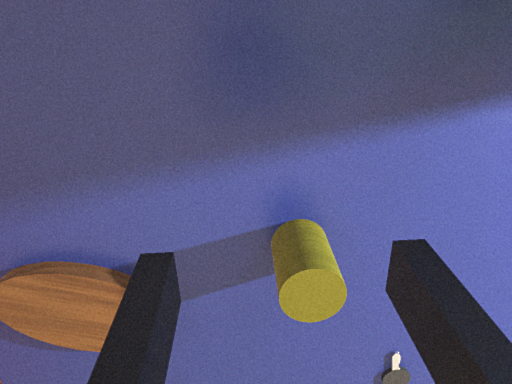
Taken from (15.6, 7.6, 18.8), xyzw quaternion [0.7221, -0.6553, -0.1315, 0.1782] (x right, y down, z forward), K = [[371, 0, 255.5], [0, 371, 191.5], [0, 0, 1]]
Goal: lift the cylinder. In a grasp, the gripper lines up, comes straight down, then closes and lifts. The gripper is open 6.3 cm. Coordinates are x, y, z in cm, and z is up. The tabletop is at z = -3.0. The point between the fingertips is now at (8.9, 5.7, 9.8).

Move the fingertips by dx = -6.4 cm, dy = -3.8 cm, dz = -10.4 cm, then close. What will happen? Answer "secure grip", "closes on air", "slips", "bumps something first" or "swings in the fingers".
secure grip

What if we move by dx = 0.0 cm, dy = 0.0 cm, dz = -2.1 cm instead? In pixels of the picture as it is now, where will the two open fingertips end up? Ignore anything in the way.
(186, 236) and (365, 227)

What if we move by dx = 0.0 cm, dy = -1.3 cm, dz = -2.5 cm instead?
(225, 234) and (398, 225)
